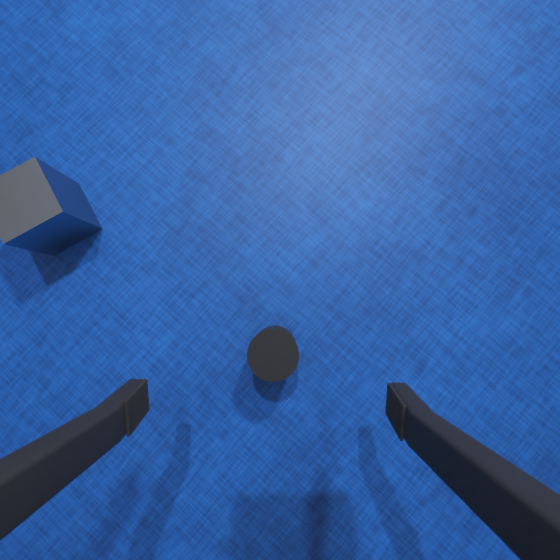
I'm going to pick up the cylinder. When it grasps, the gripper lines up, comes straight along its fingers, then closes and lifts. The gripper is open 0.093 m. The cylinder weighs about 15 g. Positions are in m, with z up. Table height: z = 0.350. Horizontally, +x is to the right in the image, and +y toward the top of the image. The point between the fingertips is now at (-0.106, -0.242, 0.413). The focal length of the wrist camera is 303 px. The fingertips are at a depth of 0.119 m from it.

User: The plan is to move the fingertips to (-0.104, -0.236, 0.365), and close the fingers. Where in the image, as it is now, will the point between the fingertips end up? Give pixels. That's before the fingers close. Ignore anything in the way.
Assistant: (276, 358)

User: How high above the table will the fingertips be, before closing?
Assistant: 0.015 m

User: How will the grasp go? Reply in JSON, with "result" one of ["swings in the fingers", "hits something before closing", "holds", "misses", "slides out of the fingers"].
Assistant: {"result": "holds"}
